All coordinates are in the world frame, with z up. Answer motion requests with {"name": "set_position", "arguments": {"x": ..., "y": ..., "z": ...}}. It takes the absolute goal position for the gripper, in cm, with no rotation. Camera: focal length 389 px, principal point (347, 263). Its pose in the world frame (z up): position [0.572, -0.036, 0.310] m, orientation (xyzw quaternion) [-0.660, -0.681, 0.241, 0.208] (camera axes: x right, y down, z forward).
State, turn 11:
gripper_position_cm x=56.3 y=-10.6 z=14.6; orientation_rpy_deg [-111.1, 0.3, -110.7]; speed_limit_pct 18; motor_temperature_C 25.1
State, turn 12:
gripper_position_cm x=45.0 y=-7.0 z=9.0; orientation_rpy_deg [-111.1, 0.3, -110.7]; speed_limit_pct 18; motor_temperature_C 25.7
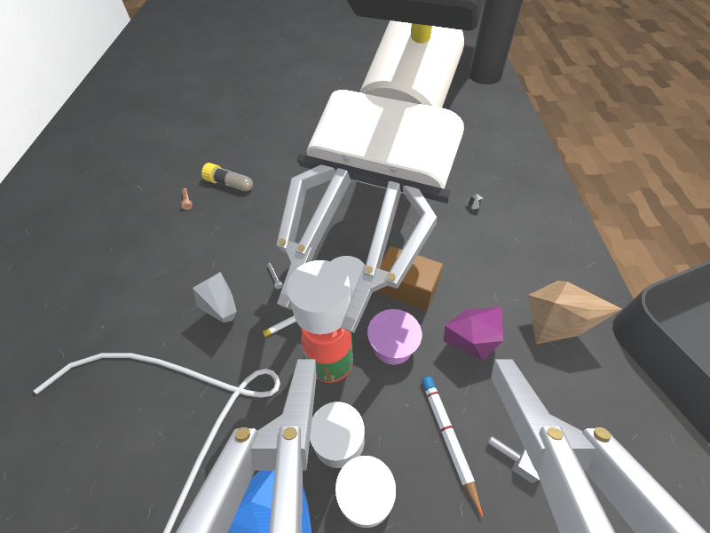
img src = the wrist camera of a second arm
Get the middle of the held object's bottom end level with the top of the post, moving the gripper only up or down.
{"name": "set_position", "arguments": {"x": 45.0, "y": -7.0, "z": 7.1}}
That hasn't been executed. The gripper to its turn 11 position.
{"name": "set_position", "arguments": {"x": 56.3, "y": -10.6, "z": 14.6}}
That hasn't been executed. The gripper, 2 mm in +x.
{"name": "set_position", "arguments": {"x": 45.2, "y": -7.0, "z": 9.0}}
